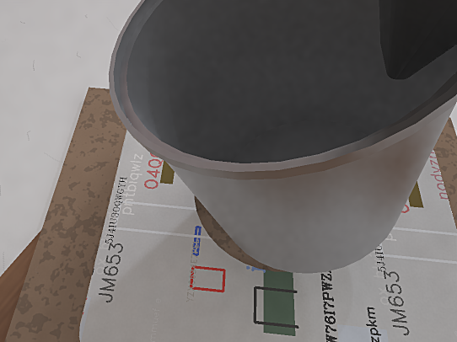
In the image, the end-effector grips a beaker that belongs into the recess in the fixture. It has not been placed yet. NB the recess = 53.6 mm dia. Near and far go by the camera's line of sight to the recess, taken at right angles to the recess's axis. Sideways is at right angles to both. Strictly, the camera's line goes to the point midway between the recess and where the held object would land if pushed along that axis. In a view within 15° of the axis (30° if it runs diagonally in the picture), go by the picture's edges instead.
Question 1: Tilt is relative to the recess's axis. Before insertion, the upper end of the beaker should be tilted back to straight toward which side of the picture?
Right
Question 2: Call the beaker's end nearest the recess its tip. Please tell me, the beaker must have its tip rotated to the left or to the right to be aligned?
To the left.
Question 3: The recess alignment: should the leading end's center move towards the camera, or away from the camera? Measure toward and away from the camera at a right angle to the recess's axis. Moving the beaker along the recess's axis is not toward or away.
Away
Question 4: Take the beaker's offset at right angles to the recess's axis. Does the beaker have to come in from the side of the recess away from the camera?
No
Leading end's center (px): (302, 188)
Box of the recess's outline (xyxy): [194, 133, 353, 271]
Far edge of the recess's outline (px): (302, 141)
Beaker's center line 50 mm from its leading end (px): (279, 53)
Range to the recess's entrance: 12.2 cm
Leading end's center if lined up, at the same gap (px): (283, 171)
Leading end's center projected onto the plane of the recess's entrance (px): (289, 210)
